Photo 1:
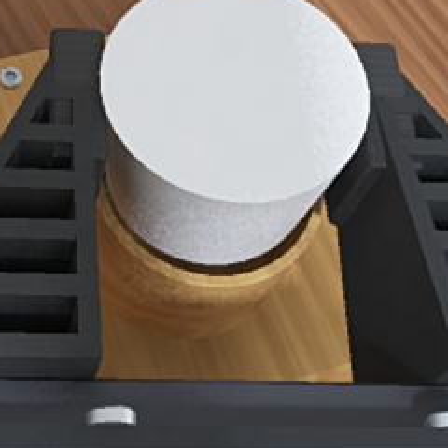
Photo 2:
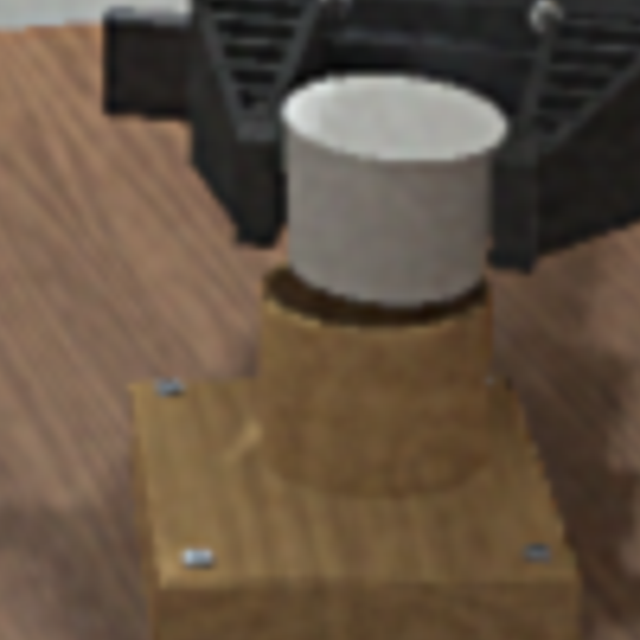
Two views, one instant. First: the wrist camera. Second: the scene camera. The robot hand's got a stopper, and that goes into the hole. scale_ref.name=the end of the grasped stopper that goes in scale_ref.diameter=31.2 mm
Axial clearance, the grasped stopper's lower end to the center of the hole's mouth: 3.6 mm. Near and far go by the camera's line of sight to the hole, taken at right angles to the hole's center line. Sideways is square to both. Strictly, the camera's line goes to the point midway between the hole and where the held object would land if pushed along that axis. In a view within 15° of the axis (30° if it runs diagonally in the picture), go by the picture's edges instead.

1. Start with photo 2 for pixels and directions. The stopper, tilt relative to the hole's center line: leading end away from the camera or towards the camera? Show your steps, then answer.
If it were straight, the stopper would be seen about 69° from end-on
It's seen about 67° from end-on
Its top leans 69 - 67 = 2° towards the camera, so its leading end points away from the camera
Answer: Away
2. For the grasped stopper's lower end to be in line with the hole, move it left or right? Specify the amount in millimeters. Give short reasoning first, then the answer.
Leading end at (385,262), hole at (375,287)
Gap along the axis ≈ 3.6 mm
Pushed straight in, it lands at (384,285)
Its miss has a component of 9.4 px right
Scale that way ≈ 6.65 px/mm
Offset = 9.4 / 6.65 = 1.4 mm
Answer: Left, 1.4 mm
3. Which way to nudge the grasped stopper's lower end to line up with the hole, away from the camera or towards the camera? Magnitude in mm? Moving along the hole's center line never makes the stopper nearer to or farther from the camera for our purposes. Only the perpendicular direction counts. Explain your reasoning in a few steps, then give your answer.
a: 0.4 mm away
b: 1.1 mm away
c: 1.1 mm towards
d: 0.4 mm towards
Photo 2: leading end at (385,262), hole at (375,287)
Photo 1: leading end at (206,169), hole at (209,173)
Let g be the gap along the axis, d the offset away from photo 2's camera, and s the offset to the right in photo 2
s ≈ 1.4 mm
In photo 2 it looks 3.8 mm out along the axis: 0.93 g + 0.37 d = 3.8
In photo 1 it looks 0.3 mm out along the axis: 0.49 g - 0.69 d - 0.53 s = 0.3
Solving: g = 3.7 mm, d = 1.1 mm
Answer: c
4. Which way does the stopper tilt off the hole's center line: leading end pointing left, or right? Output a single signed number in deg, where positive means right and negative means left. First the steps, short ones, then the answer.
Leading end at (385,262)
20 mm back along its center line: (393,136)
If it were straight, that would be at (386,134)
The difference has a component of 7.1 px right
At about 6.68 px/mm, that's 7.1 / 6.68 = 1.1 mm
Its top leans asin(1.1 / 20) = 3° that way, so its leading end points left
Answer: -3
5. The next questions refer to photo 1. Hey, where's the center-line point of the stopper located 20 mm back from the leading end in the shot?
(230,94)
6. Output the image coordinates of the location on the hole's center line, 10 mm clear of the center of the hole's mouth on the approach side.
(224,141)
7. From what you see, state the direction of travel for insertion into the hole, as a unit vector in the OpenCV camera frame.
[-0.10, 0.50, 0.86]
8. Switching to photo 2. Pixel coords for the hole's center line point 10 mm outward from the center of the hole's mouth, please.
(376,224)
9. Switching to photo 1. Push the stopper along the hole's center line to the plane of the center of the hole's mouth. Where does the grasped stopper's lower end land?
(201,180)
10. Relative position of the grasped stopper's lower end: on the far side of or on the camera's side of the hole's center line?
Camera's side
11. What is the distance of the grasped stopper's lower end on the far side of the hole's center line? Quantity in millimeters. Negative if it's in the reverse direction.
-1.7
